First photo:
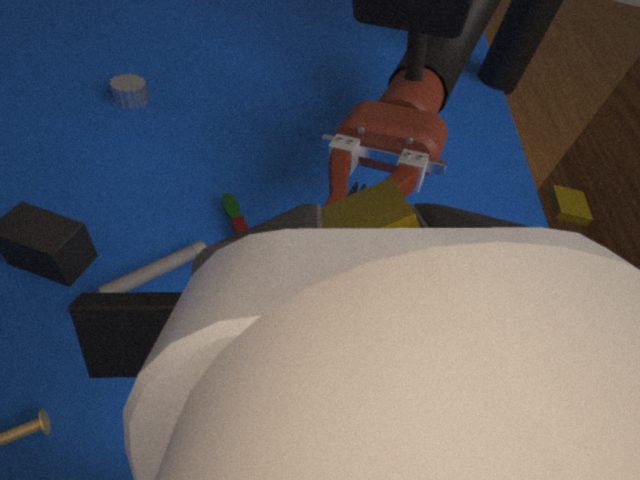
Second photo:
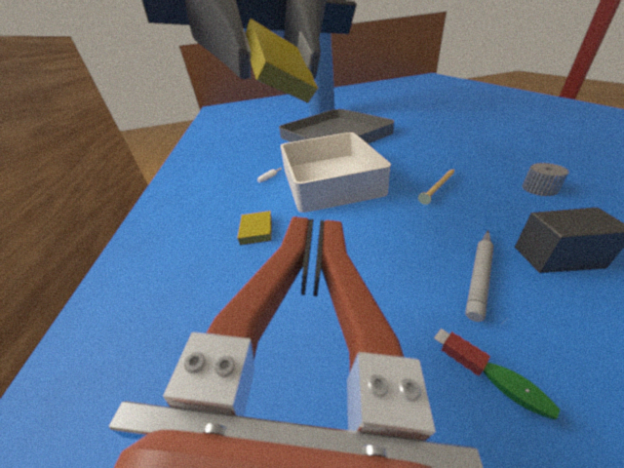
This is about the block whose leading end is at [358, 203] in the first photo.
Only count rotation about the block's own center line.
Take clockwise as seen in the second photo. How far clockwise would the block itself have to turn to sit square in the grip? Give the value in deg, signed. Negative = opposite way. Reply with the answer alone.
-25
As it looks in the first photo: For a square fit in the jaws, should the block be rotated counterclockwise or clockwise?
Clockwise
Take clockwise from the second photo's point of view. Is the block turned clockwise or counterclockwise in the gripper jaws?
Clockwise
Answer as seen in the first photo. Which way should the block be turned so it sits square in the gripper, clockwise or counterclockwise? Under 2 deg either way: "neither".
Clockwise
